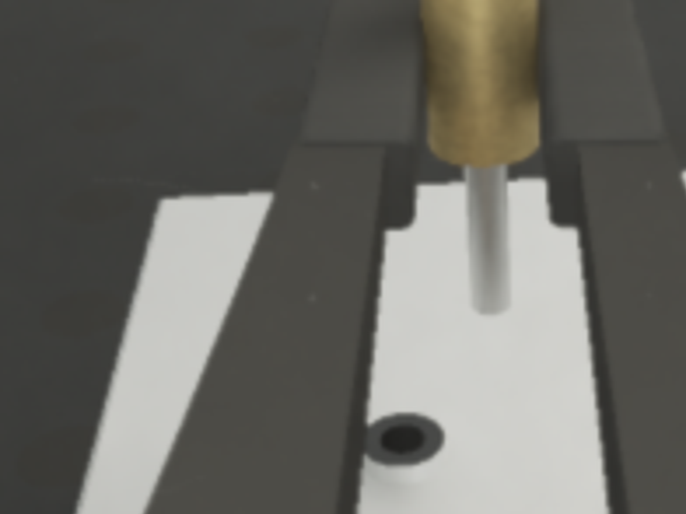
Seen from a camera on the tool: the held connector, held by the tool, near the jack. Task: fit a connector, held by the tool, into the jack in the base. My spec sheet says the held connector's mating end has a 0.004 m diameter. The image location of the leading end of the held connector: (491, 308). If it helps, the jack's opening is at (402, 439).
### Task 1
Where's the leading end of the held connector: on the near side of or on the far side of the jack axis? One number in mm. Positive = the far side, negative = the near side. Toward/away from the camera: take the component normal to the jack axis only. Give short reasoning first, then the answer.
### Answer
Tip at (491, 308), jack at (402, 439)
Gap along the axis ≈ 10.9 mm
Pushed straight in, it lands at (493, 401)
Its miss has a component of 33.9 px to the far side
Scale that way ≈ 6.42 px/mm
Offset = 33.9 / 6.42 = 5.3 mm
So: +5.3
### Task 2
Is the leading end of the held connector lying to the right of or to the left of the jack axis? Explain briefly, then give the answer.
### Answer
Tip at (491, 308), jack at (402, 439)
Gap along the axis ≈ 10.9 mm
Pushed straight in, it lands at (493, 401)
Its miss has a component of 91.9 px right
Scale that way ≈ 10.26 px/mm
Offset = 91.9 / 10.26 = 9.0 mm
So: right
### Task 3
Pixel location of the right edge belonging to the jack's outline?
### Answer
(425, 438)
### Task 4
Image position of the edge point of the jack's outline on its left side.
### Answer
(379, 440)
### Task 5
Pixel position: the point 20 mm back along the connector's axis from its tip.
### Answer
(484, 121)
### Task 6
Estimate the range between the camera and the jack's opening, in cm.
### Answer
14.7 cm
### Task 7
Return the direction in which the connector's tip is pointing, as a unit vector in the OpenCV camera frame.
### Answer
[0.03, 0.92, 0.40]
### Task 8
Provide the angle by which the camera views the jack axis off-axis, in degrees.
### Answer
52
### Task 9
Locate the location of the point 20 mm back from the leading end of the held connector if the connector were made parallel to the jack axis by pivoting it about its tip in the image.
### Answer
(487, 122)
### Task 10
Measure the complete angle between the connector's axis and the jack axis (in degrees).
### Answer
1
